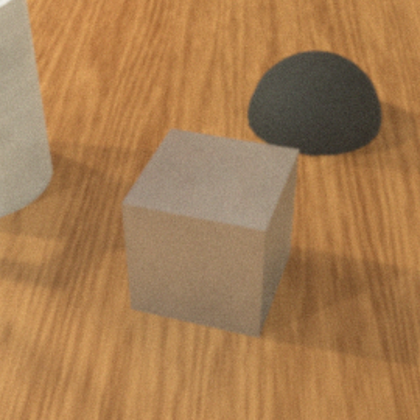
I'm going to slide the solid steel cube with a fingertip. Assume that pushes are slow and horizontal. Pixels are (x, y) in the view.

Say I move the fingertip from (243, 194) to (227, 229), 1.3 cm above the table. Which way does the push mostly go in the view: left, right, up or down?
down

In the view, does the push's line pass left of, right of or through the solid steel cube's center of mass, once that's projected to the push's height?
Through it

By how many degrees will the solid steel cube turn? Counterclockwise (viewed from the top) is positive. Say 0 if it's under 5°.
0
